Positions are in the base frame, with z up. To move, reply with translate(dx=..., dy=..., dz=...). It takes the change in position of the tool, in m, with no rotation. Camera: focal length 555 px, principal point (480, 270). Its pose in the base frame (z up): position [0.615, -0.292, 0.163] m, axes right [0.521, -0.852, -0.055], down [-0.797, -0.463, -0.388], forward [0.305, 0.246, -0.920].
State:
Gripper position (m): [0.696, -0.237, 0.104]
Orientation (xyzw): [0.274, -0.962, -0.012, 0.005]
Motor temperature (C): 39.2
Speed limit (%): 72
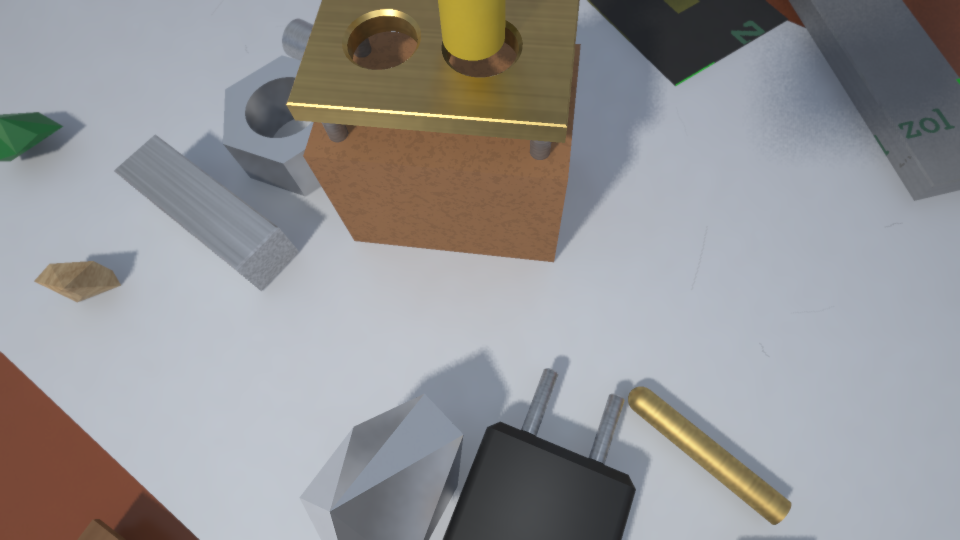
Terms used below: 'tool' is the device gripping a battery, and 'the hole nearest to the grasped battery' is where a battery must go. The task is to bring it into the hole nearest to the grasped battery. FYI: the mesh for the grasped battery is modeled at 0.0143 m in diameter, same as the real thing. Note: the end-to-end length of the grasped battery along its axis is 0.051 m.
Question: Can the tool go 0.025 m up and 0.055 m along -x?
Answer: translate(dx=-0.055, dy=0.000, dz=0.025)

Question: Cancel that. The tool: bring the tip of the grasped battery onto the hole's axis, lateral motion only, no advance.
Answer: translate(dx=-0.001, dy=-0.003, dz=0.000)
